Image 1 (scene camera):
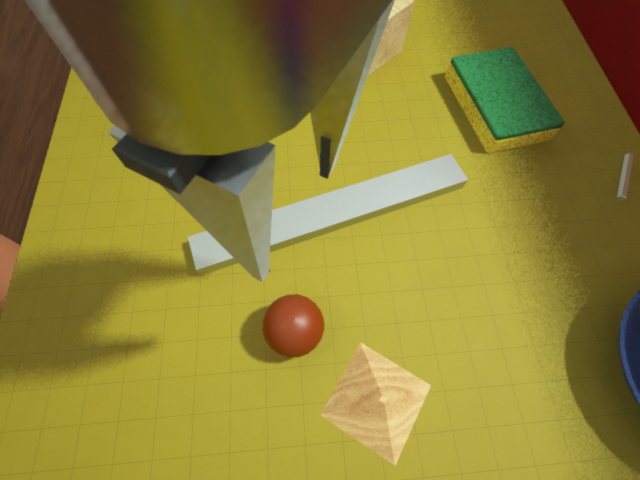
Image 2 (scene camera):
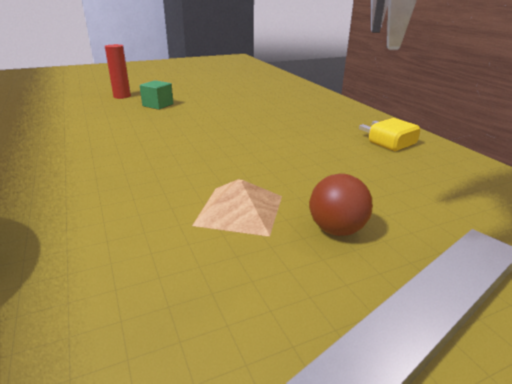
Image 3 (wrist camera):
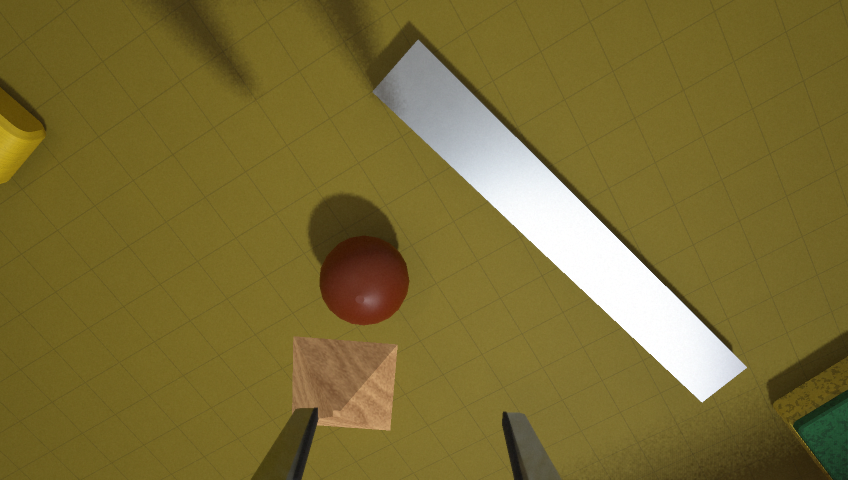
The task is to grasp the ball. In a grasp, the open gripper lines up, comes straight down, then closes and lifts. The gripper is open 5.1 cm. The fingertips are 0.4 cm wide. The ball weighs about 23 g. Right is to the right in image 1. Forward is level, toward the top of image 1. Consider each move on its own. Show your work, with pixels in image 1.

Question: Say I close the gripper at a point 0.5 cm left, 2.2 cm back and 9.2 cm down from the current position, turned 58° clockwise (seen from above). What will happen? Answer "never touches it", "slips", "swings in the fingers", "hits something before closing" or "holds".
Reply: Open fingertips: (252, 322) and (332, 316)
Their height above the table: 3.6 cm
Way in: clear.
The fingers overlap it by 0.6 cm from their tips.
They meet a corner or a slope.
That's too steep for friction to hold.
Answer: slips

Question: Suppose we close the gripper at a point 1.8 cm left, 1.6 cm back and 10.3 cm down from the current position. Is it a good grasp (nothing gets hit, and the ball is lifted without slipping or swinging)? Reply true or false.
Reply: Open fingertips: (254, 347) and (293, 280)
Their height above the table: 2.5 cm
Way in: clear.
The fingers overlap it by 1.3 cm from their tips.
They meet a corner or a slope.
That's too steep for friction to hold.
Answer: false

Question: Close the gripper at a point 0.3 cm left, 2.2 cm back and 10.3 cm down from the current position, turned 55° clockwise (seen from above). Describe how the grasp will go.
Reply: Open fingertips: (258, 327) and (334, 318)
Their height above the table: 2.5 cm
Way in: clear.
The fingers overlap it by 1.7 cm from their tips.
Width at the pads: 3.9 cm
Once gripped, the pads press on it about 10° from head-on.
Weight: about 23 g
Center of mass: (293, 325), 0.0 cm horizontally from the middle of where it's gripped
The pads can hold that.
Answer: It's held firmly, and lifts cleanly.

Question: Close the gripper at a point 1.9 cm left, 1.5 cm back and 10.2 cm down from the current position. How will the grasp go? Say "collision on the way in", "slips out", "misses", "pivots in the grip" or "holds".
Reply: Open fingertips: (253, 346) and (292, 280)
Their height above the table: 2.5 cm
Way in: clear.
The fingers overlap it by 1.2 cm from their tips.
They meet a corner or a slope.
That's too steep for friction to hold.
Answer: slips out

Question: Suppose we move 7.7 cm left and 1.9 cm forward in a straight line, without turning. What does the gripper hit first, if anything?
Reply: Path of the gripper's tip: (296, 220) to (127, 182)
Height above the table: 12.8 cm to 12.8 cm
Nothing is in the way.
Answer: Nothing

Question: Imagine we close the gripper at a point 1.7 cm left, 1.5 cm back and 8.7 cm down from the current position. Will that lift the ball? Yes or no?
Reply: Open fingertips: (252, 341) and (294, 272)
Their height above the table: 4.0 cm
Way in: clear.
Between the pads: nothing. They close 0.3 cm short of it.
Answer: No
